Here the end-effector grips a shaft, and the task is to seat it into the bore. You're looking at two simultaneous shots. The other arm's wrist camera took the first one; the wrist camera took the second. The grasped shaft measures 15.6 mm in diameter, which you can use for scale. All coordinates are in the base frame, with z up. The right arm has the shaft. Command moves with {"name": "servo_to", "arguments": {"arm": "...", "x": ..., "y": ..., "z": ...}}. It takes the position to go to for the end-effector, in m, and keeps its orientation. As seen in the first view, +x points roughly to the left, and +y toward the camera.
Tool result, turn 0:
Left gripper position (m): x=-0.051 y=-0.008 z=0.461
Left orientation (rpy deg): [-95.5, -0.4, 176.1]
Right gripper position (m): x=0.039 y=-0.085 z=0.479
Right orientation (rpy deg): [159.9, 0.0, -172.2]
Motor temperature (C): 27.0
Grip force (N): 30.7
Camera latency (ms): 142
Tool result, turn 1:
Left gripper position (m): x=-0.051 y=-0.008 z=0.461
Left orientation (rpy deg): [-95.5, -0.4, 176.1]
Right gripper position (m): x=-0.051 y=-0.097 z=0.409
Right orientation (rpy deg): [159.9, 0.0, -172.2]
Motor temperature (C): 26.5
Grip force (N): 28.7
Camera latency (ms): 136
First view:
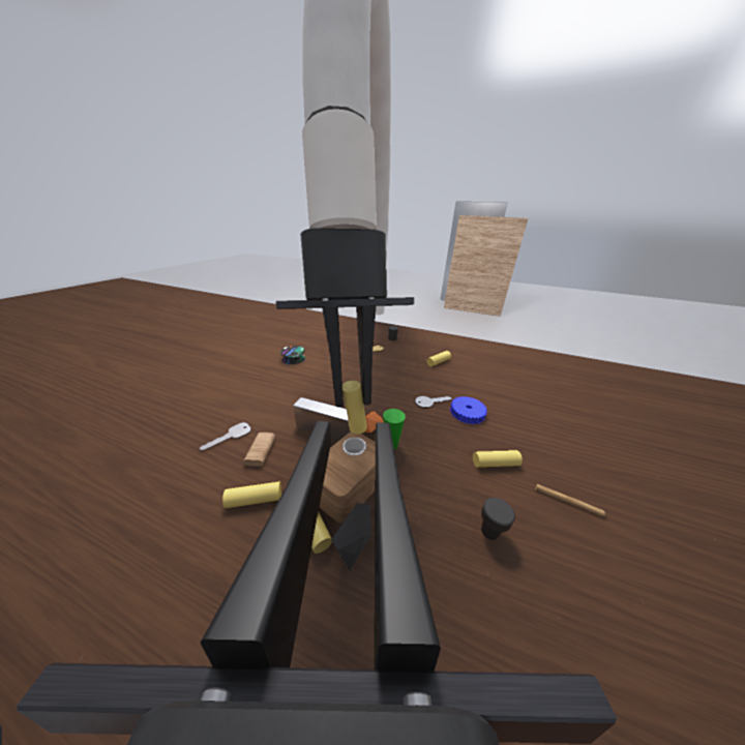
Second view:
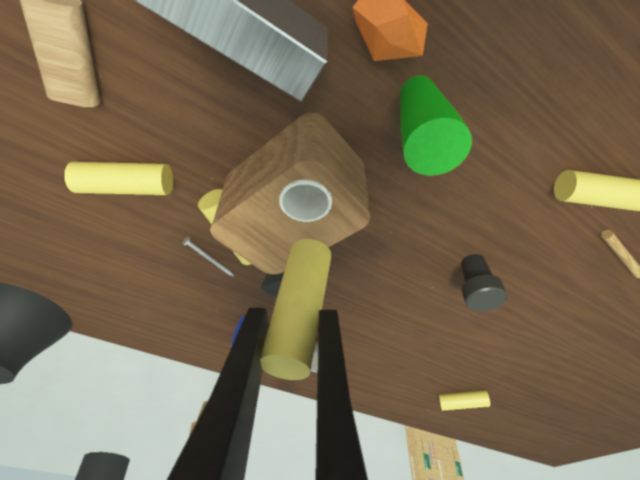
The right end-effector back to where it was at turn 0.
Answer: {"name": "servo_to", "arguments": {"arm": "right", "x": 0.039, "y": -0.085, "z": 0.479}}
